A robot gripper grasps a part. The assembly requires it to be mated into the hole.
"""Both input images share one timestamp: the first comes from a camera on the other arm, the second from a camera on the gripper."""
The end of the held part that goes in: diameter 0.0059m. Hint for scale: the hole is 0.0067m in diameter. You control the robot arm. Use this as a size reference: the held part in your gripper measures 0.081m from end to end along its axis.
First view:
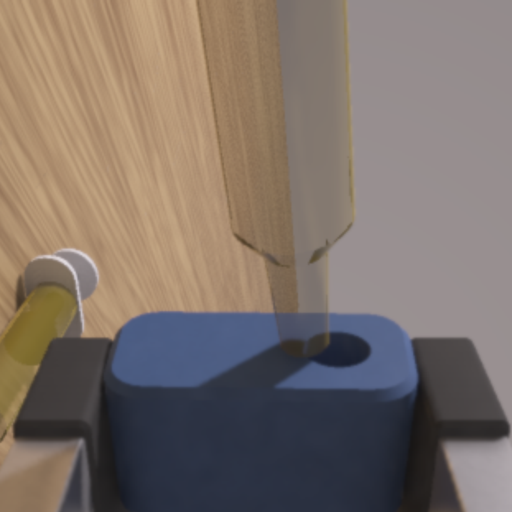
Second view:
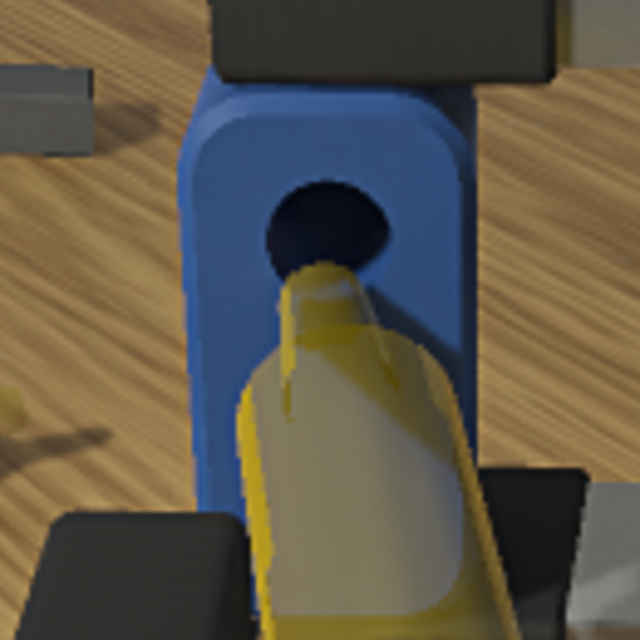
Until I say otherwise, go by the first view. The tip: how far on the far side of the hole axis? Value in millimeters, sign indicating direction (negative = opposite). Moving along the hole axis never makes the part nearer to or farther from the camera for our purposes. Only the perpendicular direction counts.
0.2
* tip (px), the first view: (304, 341)
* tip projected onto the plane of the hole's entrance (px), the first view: (304, 346)
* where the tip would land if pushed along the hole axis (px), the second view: (324, 301)
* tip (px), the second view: (323, 305)
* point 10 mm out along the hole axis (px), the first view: (342, 254)
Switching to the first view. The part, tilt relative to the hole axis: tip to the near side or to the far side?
far side
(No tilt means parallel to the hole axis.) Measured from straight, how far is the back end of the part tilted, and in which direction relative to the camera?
7.9°, toward the camera
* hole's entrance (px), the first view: (337, 349)
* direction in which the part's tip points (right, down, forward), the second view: [-0.16, -0.59, 0.79]
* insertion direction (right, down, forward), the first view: [0.00, 0.77, 0.64]
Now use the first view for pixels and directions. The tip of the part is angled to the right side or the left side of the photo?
It is angled to the right side.
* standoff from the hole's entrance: 0.6 mm
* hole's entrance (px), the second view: (329, 242)
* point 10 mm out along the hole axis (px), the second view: (319, 306)
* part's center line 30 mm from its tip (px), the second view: (382, 597)
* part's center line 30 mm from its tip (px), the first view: (273, 23)
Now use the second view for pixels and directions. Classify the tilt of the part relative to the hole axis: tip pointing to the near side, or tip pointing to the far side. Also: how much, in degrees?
near side, 4.6 deg
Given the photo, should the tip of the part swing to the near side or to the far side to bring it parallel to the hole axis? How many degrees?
far side, 4.6 deg
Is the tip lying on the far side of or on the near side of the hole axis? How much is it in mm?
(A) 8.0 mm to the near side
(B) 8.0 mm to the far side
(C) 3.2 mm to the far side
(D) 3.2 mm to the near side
C
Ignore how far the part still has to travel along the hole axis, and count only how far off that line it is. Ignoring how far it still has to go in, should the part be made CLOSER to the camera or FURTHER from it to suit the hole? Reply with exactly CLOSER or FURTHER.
CLOSER
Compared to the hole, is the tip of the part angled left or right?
Left.
